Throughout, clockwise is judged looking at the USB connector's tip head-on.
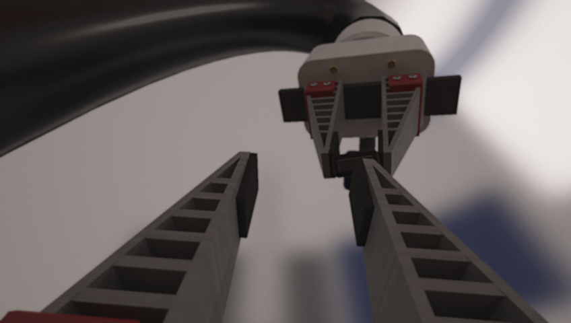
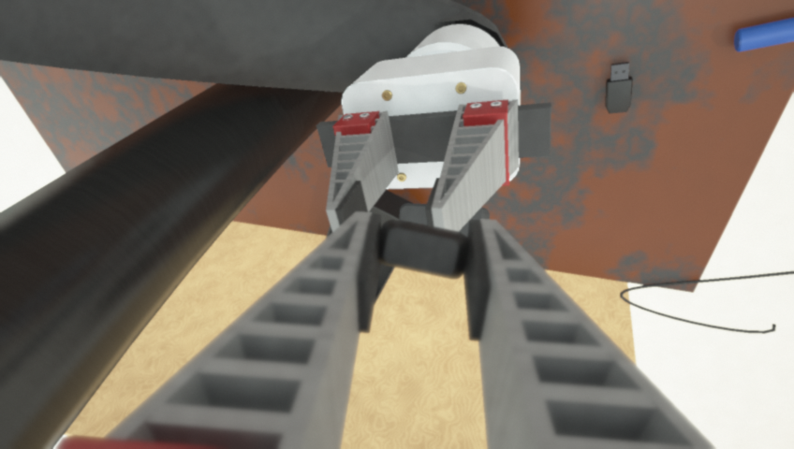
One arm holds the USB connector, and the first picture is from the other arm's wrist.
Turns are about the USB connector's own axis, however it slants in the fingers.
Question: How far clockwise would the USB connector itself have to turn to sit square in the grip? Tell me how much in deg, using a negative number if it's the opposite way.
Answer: 7.9
